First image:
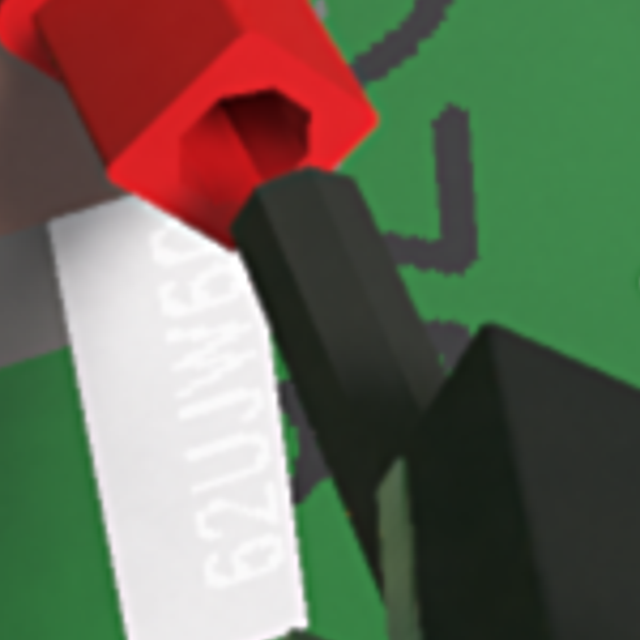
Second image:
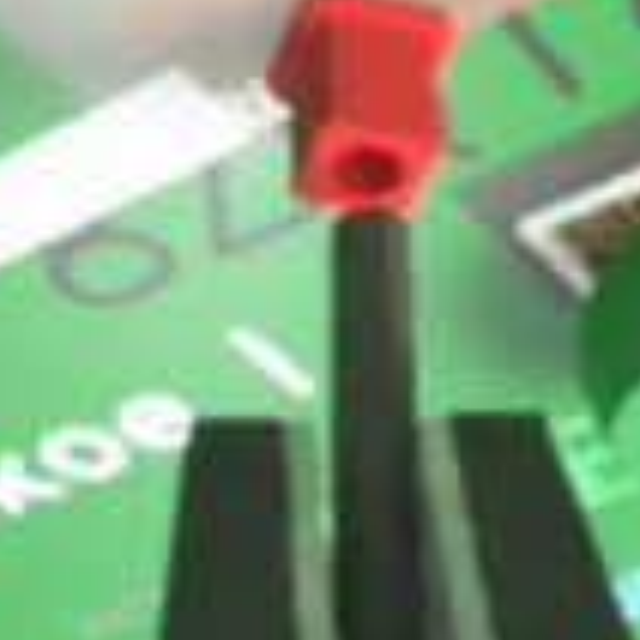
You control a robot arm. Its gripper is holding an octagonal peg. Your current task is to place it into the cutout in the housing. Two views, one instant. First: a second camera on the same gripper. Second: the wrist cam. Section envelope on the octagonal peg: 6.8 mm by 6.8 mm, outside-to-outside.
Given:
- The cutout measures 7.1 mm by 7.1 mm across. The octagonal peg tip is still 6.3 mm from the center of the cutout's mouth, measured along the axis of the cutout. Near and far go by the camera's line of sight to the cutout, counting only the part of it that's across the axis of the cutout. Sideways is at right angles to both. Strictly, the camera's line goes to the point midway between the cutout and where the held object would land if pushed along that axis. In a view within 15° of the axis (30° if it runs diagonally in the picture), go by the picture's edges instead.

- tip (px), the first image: (298, 221)
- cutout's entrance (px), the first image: (244, 146)
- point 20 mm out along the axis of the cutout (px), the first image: (386, 404)
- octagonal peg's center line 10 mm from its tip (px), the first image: (356, 354)
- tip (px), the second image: (369, 232)
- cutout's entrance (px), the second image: (365, 173)
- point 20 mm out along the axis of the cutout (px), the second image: (375, 358)
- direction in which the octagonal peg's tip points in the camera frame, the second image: [0.03, -0.73, 0.68]
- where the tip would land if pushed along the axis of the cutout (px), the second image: (366, 177)
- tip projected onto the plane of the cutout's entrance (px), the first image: (256, 146)

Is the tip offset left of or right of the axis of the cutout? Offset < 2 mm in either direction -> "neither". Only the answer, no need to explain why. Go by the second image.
neither

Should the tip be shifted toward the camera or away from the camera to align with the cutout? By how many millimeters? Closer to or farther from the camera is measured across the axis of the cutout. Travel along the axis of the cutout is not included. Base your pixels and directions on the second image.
0.6 mm toward

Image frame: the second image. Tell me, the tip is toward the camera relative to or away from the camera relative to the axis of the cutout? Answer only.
away

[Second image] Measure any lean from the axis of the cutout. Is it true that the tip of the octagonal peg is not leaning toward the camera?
Yes

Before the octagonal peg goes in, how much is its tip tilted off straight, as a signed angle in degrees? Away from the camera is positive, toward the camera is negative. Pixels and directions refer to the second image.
+4°

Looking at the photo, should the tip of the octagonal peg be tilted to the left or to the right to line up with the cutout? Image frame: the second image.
To the left.

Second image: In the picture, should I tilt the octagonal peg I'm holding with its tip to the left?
Yes

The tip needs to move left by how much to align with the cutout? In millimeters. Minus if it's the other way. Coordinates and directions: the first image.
0.5
